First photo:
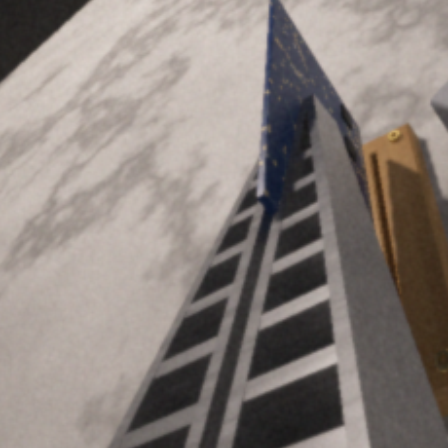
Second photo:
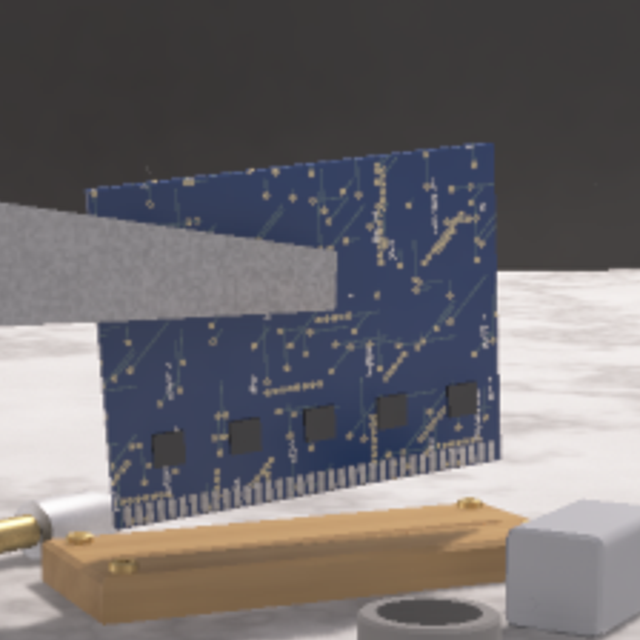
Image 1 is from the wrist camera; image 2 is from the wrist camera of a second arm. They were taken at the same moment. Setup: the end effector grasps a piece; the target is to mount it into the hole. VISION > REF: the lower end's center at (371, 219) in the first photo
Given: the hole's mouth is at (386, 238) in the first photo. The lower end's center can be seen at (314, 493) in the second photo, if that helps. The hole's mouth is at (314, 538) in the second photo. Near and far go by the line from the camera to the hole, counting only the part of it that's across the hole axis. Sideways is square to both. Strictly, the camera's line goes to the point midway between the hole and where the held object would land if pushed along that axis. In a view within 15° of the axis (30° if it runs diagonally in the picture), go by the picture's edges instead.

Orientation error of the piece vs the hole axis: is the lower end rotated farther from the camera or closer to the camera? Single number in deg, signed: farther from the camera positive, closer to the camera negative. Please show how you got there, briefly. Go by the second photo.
If it were straight, the piece would be seen about 79° from end-on
It's seen about 72° from end-on
Its back end leans 79 - 72 = 7° closer to the camera, so its lower end points farther from the camera
Answer: +7
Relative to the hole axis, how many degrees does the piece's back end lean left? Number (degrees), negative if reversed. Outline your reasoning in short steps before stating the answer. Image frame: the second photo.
Lower end at (314, 493)
50 mm back along its center line: (299, 212)
If it were straight, that would be at (314, 208)
The difference has a component of 15.2 px left
At about 5.86 px/mm, that's 15.2 / 5.86 = 2.6 mm
Its back end leans asin(2.6 / 50) = 3° that way, so its lower end points right
Answer: +3
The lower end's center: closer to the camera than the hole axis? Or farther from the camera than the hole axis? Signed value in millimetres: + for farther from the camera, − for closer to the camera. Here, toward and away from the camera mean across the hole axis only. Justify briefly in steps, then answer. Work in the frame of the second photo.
The second photo: lower end at (314, 493), hole at (314, 538)
The first photo: lower end at (371, 219), hole at (386, 238)
Let g be the gap along the axis, d the offset away from the second photo's camera, and s the offset to the right in the second photo
s ≈ -0.1 mm
In the second photo it looks 8.1 mm out along the axis: 0.98 g + 0.21 d = 8.1
In the first photo it looks -0.2 mm across the axis (right is positive): -0.68 d + 0.74 s = -0.2
Solving: g = 8.2 mm, d = 0.2 mm
Answer: +0.2
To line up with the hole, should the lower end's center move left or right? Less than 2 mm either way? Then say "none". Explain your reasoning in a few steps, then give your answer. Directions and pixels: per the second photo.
Lower end at (314, 493), hole at (314, 538)
Gap along the axis ≈ 8.2 mm
Pushed straight in, it lands at (314, 538)
Its miss has a component of 0.4 px left
Scale that way ≈ 5.64 px/mm
Offset = 0.4 / 5.64 = 0.1 mm
Answer: none
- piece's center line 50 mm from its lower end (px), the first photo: (284, 93)
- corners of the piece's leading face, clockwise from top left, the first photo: (355, 132), (359, 131), (394, 349), (387, 351)
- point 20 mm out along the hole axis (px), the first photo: (349, 191)
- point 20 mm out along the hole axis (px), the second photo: (314, 427)
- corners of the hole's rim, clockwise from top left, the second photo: (120, 555), (489, 521), (494, 523), (124, 558)
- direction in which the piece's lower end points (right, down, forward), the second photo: [0.06, 0.96, 0.28]
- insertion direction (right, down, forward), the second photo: [0.01, 0.99, 0.17]
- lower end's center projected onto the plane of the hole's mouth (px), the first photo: (385, 238)
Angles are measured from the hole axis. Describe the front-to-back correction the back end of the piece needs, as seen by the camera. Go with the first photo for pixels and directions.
Leaning away from the camera
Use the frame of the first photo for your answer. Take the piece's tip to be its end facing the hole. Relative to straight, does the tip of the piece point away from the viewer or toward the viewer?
away
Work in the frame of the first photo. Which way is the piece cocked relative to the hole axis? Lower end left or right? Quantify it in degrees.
left, 3°
